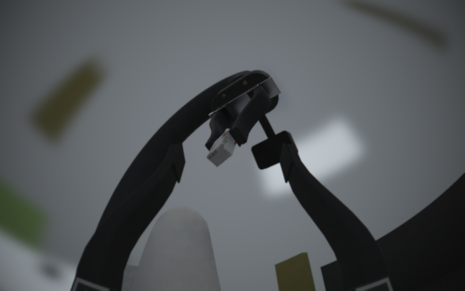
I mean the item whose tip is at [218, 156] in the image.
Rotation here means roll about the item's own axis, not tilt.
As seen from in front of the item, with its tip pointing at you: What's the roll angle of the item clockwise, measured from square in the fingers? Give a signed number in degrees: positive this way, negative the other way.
-12
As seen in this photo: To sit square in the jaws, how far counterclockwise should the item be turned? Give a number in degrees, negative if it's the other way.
-12
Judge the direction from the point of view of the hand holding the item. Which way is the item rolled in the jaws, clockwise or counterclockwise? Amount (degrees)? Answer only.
Clockwise, 12 degrees
